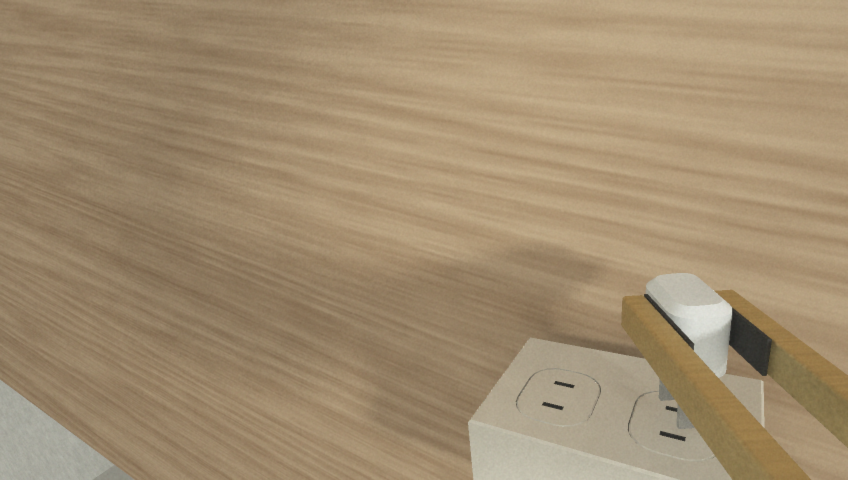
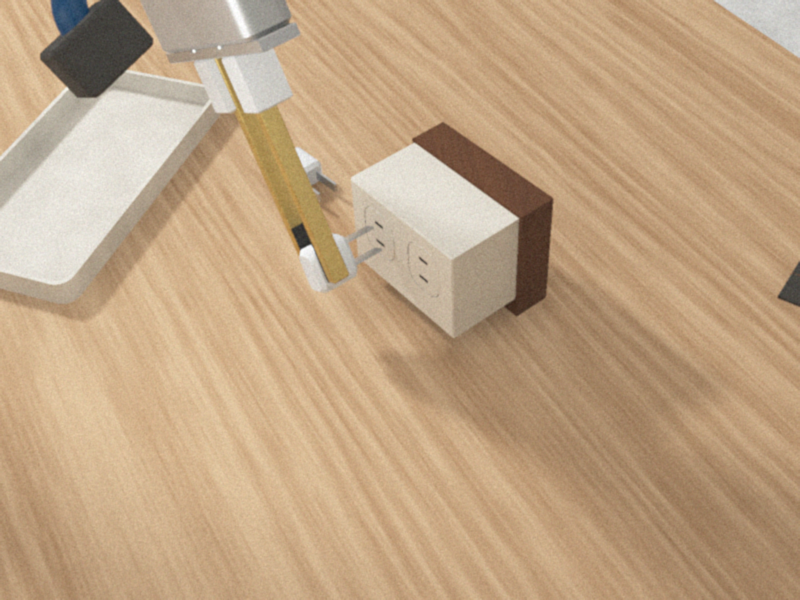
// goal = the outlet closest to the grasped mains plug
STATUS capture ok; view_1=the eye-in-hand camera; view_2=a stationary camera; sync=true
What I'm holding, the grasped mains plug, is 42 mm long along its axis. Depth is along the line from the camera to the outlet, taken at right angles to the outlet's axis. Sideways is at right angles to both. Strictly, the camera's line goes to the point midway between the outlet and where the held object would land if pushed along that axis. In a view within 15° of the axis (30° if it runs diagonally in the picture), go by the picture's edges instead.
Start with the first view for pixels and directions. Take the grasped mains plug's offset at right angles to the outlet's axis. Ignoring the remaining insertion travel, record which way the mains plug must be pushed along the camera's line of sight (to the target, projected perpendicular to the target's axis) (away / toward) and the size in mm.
Toward, 1.5 mm
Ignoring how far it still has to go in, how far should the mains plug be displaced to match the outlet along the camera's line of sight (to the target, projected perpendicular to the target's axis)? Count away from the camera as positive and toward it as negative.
-1.5 mm
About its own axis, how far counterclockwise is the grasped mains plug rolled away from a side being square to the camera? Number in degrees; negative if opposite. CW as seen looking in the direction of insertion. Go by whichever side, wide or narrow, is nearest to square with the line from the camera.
26
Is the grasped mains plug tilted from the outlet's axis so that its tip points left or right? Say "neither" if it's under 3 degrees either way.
neither
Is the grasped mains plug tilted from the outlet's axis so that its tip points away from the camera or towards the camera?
away
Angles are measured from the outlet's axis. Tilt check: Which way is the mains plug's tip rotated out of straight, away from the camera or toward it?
The tip is rotated 2° away from the camera.
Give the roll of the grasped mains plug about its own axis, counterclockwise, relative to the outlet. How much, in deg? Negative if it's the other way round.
30
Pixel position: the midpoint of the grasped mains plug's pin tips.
(678, 413)
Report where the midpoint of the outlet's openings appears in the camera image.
(675, 422)
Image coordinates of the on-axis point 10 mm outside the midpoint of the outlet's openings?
(676, 394)
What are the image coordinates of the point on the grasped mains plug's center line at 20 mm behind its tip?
(682, 356)
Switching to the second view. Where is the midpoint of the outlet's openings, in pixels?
(379, 234)
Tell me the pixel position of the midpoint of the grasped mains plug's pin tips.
(375, 237)
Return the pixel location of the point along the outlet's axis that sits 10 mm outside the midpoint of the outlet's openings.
(364, 242)
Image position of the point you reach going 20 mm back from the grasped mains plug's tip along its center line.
(344, 254)
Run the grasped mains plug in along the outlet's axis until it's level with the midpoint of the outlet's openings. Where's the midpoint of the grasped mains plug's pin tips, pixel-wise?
(379, 235)
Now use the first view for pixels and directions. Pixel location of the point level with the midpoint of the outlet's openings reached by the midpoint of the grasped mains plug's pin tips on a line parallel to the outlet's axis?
(678, 420)
